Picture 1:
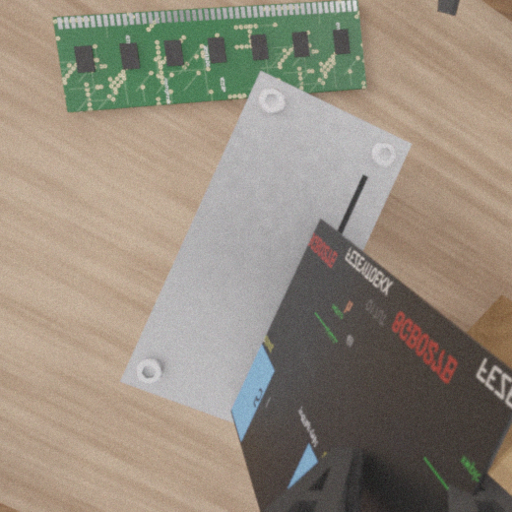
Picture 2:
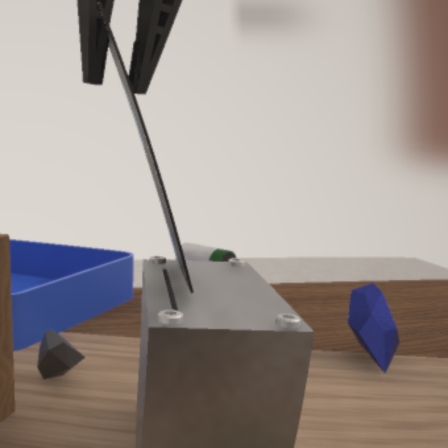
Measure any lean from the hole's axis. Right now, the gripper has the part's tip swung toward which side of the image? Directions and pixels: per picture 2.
Right
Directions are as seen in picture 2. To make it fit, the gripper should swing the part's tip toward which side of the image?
Left
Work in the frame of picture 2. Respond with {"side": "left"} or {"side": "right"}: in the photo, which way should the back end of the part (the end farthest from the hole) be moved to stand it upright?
{"side": "right"}
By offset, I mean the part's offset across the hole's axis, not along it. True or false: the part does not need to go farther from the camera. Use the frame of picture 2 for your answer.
True
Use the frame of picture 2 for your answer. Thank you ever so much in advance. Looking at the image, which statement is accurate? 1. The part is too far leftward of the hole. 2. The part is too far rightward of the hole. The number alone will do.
2
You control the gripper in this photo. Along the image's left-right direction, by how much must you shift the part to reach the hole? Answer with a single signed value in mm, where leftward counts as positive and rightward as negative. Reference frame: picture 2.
+5 mm
